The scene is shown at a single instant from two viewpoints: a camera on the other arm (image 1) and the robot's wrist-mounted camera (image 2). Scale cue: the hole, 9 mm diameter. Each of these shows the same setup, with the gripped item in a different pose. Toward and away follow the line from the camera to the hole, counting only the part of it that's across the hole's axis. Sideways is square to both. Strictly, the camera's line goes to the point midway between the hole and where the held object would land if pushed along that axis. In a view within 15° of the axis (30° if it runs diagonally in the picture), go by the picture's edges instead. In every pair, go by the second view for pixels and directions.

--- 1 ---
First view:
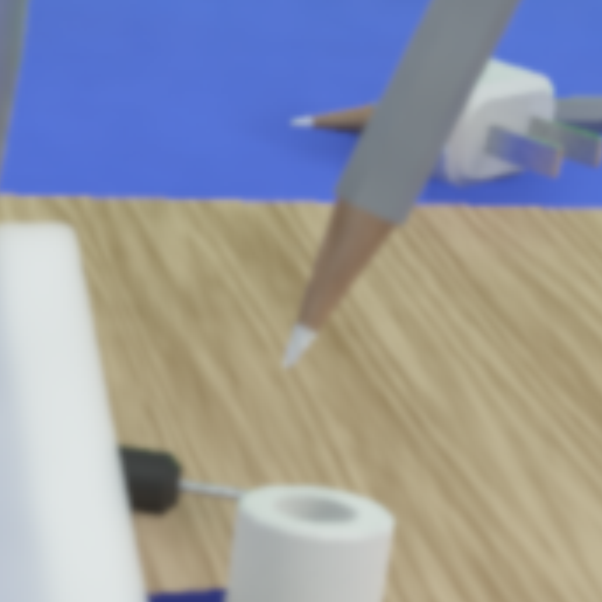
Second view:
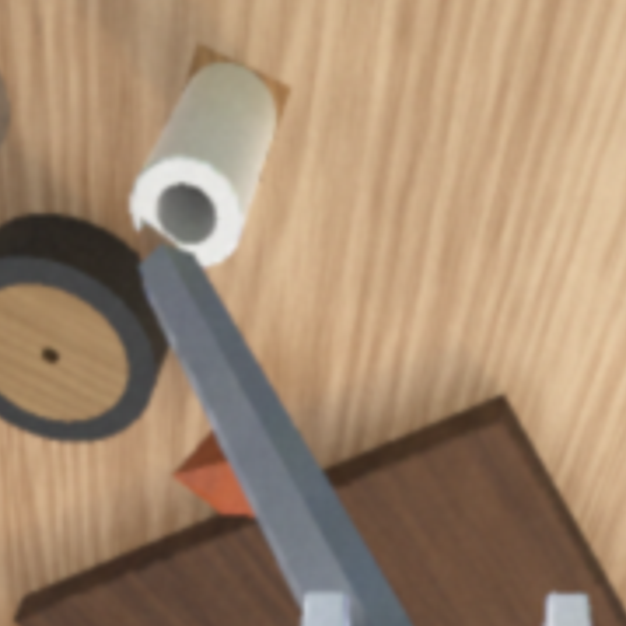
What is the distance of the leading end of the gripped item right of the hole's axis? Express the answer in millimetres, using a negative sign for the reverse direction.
-5
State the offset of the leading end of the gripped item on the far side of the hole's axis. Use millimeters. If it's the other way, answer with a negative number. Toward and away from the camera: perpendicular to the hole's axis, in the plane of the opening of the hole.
-2
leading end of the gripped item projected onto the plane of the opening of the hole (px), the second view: (159, 183)

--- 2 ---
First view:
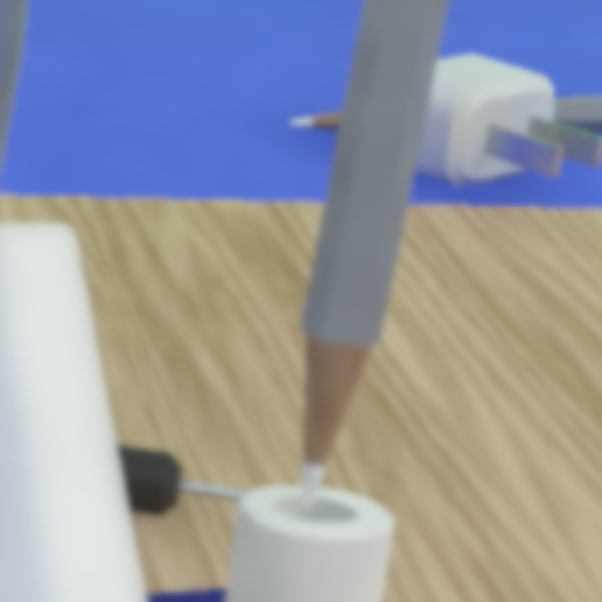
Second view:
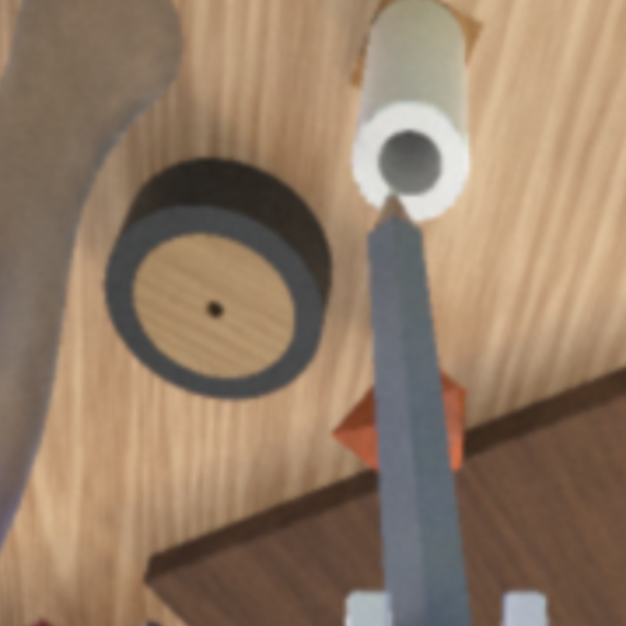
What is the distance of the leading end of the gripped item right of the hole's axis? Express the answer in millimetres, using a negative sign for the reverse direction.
-2
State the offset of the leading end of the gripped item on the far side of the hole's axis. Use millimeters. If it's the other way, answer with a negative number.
3
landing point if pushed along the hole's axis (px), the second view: (391, 185)

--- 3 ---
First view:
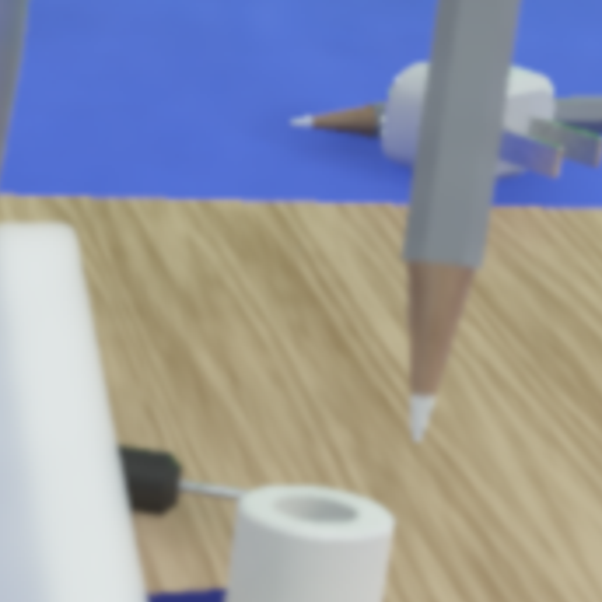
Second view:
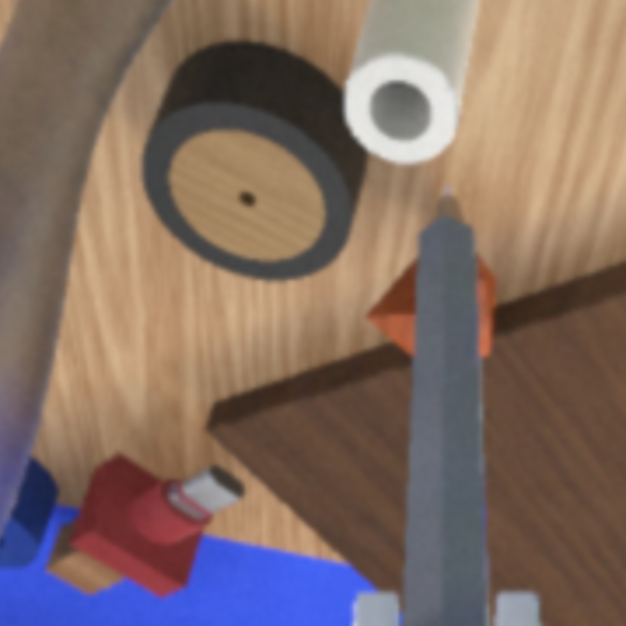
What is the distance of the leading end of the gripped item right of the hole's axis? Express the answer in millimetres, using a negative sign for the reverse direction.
9
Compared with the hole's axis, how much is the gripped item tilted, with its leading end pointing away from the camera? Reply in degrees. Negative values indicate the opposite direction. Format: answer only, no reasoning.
14
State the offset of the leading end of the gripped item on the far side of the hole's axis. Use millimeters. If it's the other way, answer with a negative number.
3
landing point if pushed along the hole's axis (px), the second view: (455, 149)

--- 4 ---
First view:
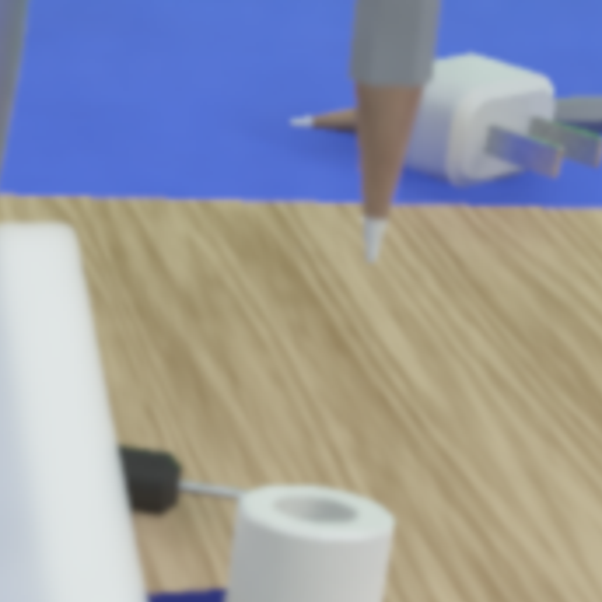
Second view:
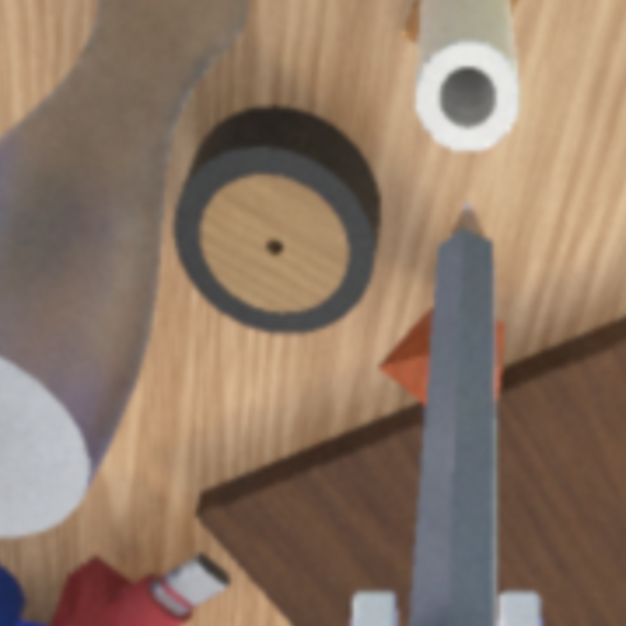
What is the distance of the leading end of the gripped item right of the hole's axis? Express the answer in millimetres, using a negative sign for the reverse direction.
0
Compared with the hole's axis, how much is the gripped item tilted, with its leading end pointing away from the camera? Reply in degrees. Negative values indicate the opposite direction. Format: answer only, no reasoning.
1
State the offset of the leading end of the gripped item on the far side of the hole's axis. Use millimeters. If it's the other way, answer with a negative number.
5
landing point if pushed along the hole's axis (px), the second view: (466, 131)

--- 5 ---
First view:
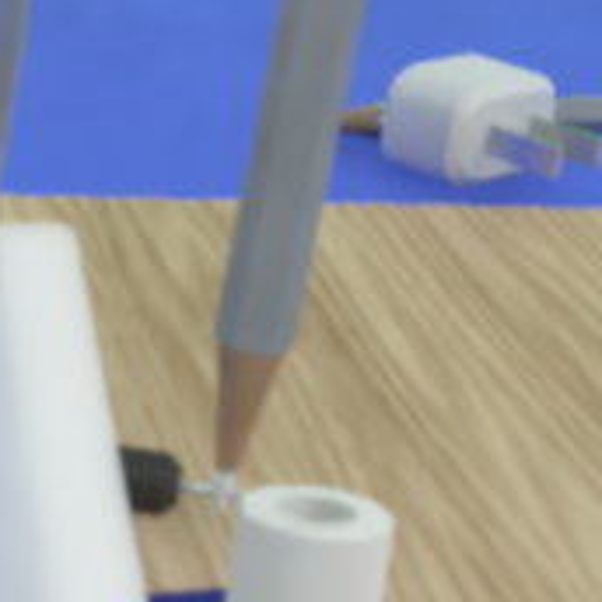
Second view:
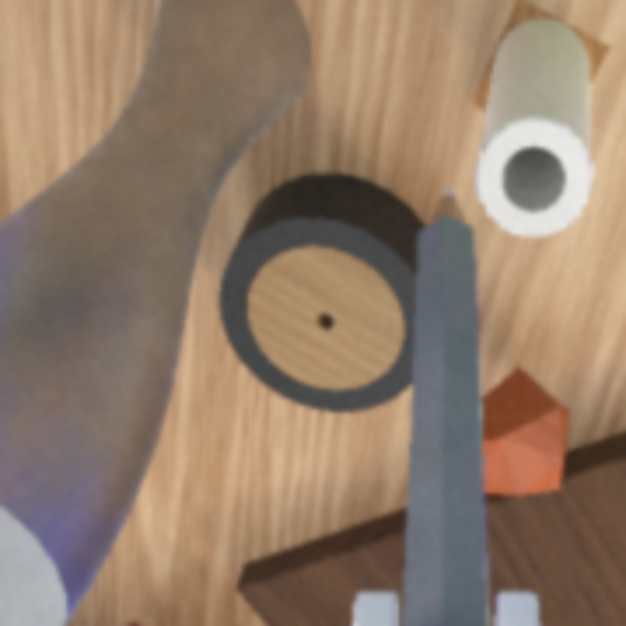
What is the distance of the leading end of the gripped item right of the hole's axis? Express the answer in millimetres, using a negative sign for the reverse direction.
-12
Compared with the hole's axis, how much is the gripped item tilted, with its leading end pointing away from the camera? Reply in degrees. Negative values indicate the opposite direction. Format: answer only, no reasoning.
-1
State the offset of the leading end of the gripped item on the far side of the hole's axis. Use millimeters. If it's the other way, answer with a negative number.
3
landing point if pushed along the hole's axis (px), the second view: (448, 187)
